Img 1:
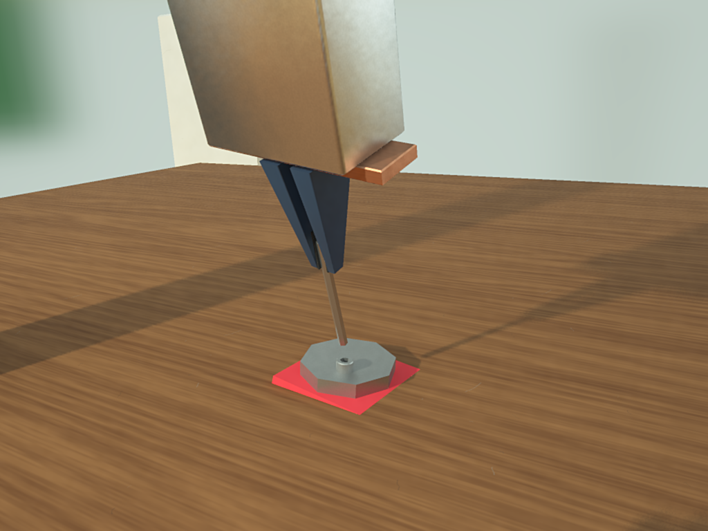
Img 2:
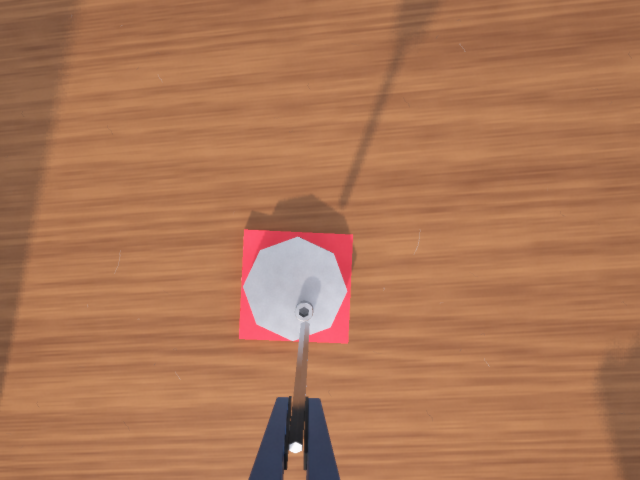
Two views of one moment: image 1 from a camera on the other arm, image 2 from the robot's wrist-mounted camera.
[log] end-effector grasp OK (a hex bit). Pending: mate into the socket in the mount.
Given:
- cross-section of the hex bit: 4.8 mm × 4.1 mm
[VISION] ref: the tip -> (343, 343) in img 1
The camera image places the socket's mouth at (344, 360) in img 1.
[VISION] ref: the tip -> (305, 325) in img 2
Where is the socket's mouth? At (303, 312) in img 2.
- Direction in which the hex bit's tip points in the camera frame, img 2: [0.00, -0.31, 0.95]
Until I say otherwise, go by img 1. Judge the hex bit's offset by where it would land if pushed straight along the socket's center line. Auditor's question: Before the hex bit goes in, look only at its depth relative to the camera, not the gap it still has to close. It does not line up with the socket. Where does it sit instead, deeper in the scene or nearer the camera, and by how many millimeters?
Nearer the camera, 3.5 mm
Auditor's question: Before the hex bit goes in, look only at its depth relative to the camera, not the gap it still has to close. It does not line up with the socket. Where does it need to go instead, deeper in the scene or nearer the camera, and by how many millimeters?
Deeper in the scene, 3.5 mm
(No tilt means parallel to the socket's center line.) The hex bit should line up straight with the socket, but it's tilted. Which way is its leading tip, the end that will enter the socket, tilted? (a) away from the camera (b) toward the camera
a
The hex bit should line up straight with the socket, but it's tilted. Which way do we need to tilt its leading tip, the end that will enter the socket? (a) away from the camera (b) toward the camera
b
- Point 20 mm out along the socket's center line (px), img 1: (346, 325)
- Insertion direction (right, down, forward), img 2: [-0.02, 0.01, 1.00]
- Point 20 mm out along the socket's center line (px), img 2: (302, 322)
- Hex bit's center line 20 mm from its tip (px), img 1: (336, 313)
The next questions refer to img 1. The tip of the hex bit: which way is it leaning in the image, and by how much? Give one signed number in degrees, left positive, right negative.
-11°
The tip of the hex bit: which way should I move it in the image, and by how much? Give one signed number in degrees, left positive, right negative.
11°
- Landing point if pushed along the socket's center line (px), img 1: (342, 363)
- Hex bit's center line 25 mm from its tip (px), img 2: (302, 361)
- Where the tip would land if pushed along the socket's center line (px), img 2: (306, 319)
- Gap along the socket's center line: 11.4 mm
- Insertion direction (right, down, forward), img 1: [-0.04, 0.94, 0.34]
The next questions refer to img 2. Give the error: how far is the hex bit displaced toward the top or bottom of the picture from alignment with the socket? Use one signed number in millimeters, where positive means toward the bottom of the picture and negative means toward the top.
+3.5 mm
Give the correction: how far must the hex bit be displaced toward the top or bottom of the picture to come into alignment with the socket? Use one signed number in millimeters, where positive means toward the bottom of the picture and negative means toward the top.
-3.5 mm
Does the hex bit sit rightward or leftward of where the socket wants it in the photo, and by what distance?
Rightward, 1.0 mm
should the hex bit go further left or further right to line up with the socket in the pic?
further left
